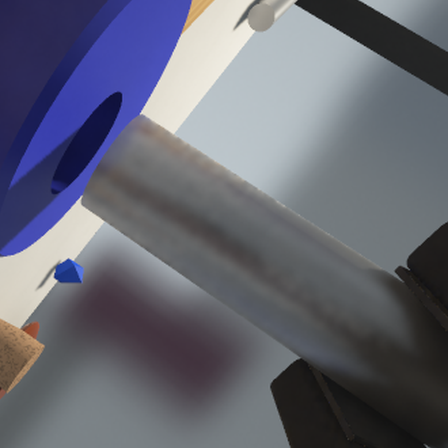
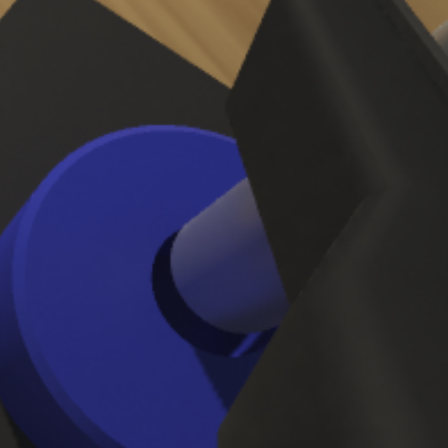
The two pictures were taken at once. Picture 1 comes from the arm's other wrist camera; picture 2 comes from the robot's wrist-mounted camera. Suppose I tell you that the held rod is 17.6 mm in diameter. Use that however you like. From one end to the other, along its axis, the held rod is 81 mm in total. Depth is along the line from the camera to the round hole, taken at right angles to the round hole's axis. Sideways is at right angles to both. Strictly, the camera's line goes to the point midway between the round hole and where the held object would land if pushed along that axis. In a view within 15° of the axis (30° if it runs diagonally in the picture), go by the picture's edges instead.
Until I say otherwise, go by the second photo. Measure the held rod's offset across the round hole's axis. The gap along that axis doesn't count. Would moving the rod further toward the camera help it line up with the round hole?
Yes

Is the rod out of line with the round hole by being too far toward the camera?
No

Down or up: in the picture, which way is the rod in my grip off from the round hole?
up
